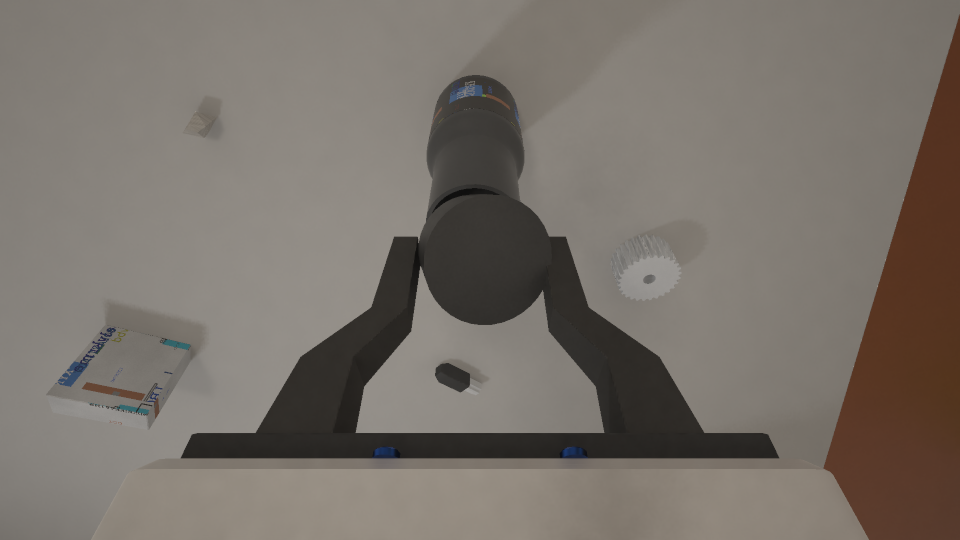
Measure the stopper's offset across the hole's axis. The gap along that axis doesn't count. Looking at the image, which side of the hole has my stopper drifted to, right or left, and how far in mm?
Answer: Left, 5.6 mm
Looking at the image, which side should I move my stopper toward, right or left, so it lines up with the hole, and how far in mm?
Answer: Right, 5.6 mm
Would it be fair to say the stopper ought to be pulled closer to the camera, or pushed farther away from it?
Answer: pushed
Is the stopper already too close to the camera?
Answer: Yes
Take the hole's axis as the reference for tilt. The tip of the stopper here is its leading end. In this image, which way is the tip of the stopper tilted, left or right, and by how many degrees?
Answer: Left, 13 degrees
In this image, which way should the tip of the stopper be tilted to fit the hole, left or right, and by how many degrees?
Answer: Right, 13 degrees
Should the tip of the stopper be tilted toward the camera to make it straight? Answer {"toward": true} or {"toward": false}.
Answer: {"toward": true}
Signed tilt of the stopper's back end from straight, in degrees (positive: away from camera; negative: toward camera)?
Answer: -29°
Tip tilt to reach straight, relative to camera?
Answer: 29° toward the camera.
